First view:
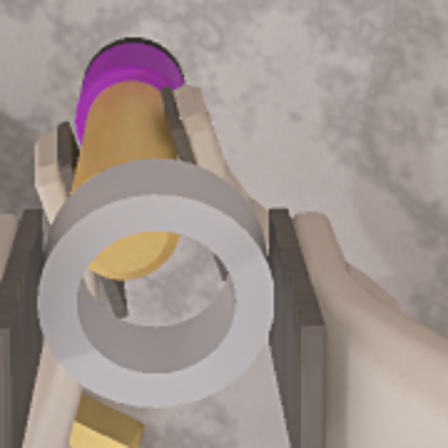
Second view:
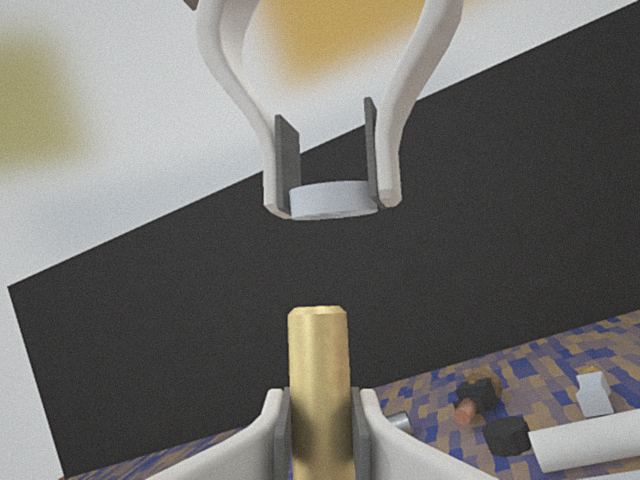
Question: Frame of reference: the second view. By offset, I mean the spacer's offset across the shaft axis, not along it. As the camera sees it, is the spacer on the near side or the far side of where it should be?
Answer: the far side
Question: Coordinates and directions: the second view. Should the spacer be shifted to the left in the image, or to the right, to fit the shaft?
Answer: It should be shifted to the left.
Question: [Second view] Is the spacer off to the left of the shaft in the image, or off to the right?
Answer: It's off to the right.
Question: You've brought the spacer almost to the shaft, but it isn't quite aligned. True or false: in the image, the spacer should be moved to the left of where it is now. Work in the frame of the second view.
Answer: True
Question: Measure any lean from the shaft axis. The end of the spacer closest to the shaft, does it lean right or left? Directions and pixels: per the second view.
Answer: It leans right.
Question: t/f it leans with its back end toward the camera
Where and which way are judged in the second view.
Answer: true
